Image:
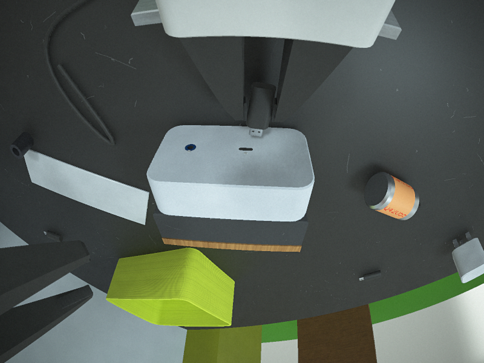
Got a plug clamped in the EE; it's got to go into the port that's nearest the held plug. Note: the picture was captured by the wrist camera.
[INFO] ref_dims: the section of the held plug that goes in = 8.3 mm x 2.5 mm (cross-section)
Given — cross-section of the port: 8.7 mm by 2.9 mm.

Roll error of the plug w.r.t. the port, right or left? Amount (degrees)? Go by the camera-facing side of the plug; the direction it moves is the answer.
Hard to tell from this view: somewhere between 10.0 degrees left and 19.0 degrees right. I'd look again from closer, or from another side.
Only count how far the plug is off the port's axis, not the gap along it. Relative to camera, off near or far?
Far
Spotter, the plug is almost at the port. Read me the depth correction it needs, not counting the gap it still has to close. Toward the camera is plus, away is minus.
+8 mm
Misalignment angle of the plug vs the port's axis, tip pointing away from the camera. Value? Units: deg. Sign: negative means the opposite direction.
0.4
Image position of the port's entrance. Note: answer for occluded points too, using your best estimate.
[245, 149]
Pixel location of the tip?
[255, 135]
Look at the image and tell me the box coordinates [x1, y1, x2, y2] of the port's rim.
[238, 147, 252, 150]
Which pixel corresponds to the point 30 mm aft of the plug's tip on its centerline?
[263, 91]
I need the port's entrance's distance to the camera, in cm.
15.7 cm
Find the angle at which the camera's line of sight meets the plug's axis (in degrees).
56.5 degrees
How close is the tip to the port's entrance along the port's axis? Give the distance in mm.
5 mm
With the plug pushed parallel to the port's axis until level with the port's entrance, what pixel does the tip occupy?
[255, 142]
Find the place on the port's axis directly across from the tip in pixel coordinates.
[245, 141]
